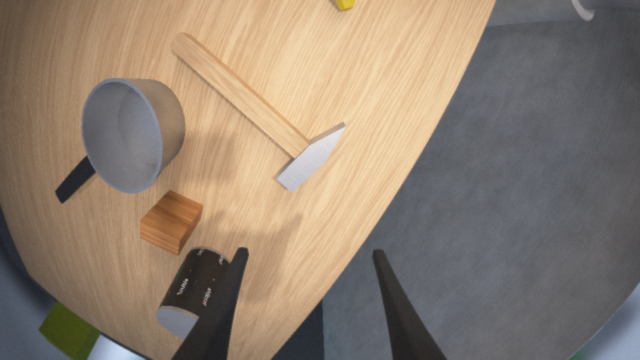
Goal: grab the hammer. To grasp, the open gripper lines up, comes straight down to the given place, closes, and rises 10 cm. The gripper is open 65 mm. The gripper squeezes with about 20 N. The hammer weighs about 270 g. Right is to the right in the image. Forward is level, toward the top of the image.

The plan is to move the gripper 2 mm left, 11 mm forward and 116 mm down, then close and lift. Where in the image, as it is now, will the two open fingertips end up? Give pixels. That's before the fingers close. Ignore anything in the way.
(273, 155) and (345, 156)

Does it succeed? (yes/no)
no

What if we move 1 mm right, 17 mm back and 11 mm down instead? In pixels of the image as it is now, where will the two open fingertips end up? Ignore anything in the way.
(258, 260) and (367, 261)

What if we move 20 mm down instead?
(255, 228) and (366, 230)

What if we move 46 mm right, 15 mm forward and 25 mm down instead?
(334, 203) and (438, 203)

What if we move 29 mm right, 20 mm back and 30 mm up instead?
(303, 323) and (430, 314)
